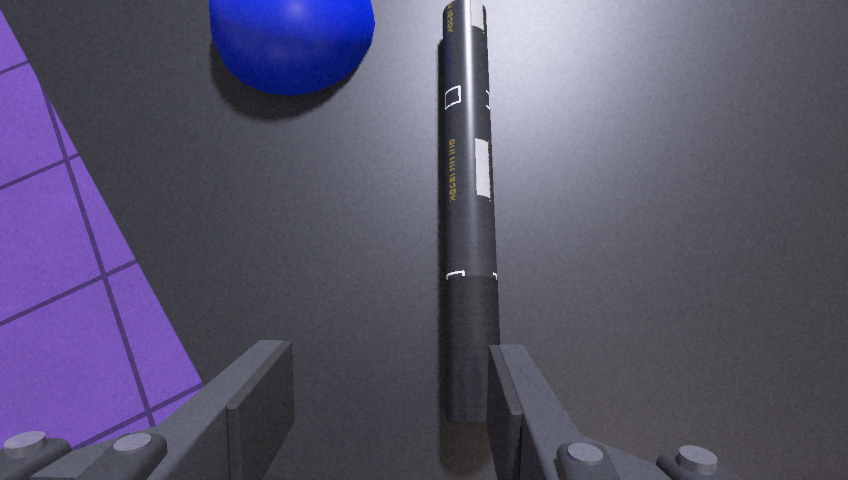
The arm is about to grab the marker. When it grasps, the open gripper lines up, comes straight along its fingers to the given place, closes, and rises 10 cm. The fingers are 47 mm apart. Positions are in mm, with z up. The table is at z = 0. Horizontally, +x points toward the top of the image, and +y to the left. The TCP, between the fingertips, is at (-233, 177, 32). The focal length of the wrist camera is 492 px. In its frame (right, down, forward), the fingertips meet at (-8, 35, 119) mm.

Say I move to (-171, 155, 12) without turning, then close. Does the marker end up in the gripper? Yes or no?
Yes

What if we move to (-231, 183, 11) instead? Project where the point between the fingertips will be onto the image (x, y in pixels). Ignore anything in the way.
(376, 375)

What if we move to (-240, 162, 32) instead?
(452, 413)

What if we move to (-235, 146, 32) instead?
(518, 388)

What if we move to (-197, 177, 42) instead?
(390, 227)
